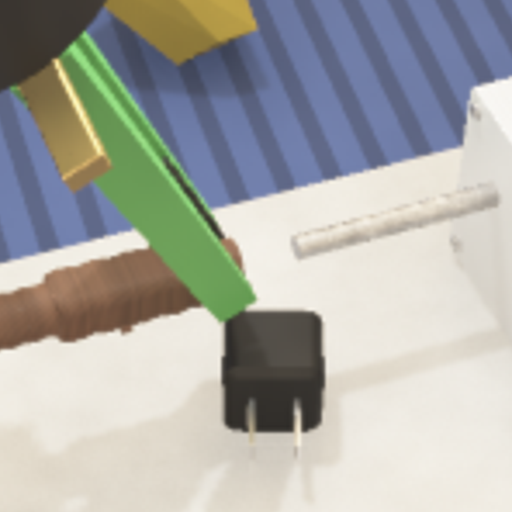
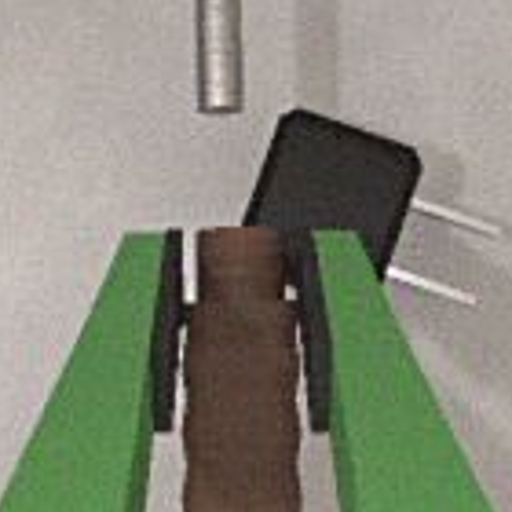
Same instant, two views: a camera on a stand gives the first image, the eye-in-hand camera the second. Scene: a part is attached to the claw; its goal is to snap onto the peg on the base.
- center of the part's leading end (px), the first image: (236, 260)
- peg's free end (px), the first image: (295, 248)
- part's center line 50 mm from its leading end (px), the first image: (63, 305)
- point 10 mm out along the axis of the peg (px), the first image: (262, 257)
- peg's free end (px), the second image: (220, 110)
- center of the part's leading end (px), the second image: (239, 230)
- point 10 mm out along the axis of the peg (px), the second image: (221, 175)
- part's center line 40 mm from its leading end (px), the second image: (242, 502)
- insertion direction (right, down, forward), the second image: [-0.02, -1.00, 0.07]
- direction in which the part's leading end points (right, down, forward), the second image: [-0.01, -1.00, 0.07]
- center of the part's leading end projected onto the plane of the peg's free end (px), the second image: (237, 105)
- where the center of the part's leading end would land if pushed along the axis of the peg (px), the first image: (300, 243)

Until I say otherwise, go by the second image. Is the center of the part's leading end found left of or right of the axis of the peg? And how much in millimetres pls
right, 3 mm

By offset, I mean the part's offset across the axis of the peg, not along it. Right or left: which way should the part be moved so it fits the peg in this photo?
left

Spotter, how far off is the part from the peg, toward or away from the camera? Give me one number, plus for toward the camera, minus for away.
+5 mm

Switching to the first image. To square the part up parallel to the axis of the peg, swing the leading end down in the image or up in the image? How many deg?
0°
